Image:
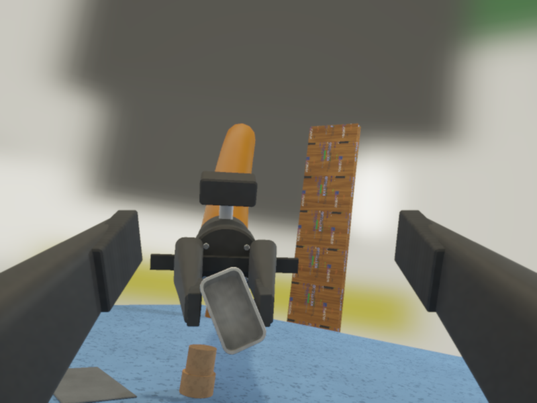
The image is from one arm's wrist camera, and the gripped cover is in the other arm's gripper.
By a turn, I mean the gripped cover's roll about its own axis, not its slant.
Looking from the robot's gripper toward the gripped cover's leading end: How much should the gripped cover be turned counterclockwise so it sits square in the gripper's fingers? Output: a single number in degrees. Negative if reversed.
+24.0
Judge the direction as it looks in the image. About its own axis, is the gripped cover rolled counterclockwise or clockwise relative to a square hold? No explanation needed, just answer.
Counterclockwise
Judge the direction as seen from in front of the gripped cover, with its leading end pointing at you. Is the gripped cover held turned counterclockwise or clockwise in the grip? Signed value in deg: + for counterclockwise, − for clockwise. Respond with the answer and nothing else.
+24.0
